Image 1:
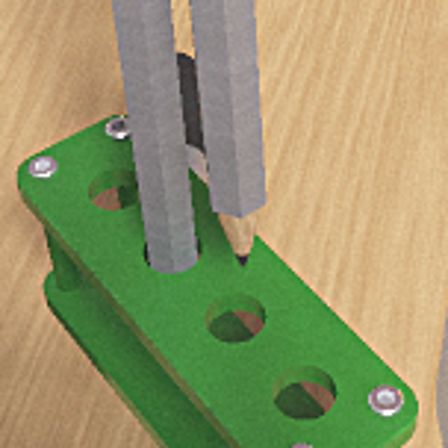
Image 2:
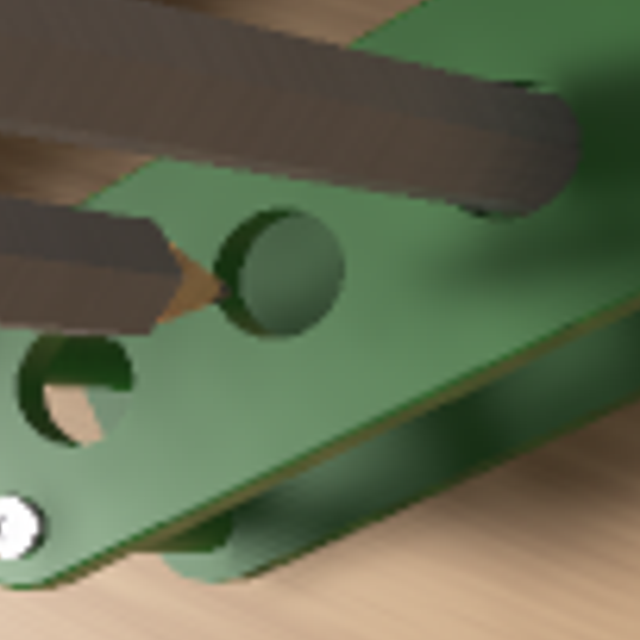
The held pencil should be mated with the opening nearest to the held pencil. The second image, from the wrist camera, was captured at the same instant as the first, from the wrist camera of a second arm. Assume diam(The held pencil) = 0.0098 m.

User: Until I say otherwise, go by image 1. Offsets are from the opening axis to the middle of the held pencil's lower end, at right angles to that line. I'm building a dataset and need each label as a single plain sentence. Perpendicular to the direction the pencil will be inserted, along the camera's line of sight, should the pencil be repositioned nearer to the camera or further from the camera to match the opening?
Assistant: It should be repositioned nearer to the camera.
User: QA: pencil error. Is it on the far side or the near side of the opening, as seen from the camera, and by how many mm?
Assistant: Far side, 2 mm
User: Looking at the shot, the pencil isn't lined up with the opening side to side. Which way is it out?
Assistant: Right
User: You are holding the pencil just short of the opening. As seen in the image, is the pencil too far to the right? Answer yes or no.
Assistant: Yes
